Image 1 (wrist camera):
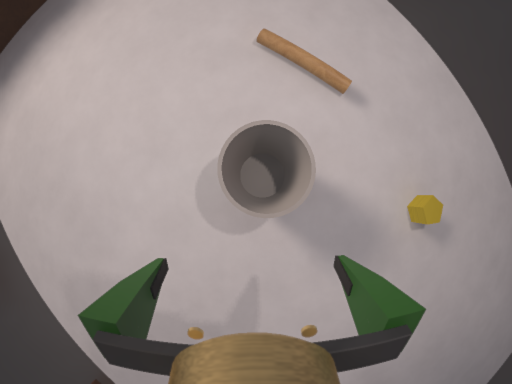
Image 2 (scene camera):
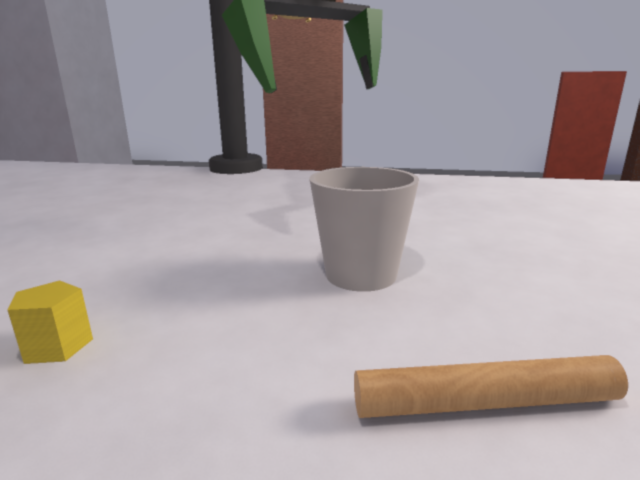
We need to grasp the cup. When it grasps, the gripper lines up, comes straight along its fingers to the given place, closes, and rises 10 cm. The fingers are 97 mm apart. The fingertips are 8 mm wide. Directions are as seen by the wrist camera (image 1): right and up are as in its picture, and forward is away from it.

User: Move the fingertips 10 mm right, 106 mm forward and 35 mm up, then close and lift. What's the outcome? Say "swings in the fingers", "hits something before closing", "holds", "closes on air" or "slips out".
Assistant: slips out

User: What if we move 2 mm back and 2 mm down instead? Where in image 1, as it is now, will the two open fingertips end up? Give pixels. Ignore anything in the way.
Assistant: (166, 267) and (335, 264)

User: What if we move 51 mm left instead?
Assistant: (97, 256) and (245, 263)

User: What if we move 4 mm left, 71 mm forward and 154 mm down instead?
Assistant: (203, 378) and (295, 377)

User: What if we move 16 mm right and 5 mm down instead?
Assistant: (193, 273) and (357, 267)
